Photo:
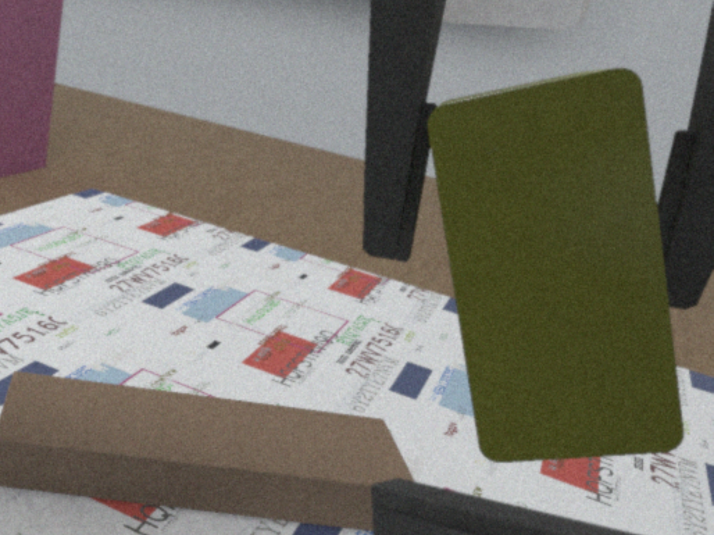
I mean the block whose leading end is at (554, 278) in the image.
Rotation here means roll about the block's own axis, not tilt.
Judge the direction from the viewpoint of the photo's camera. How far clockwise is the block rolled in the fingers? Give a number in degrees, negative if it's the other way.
-19
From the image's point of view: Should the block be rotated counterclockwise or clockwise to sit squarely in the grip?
clockwise
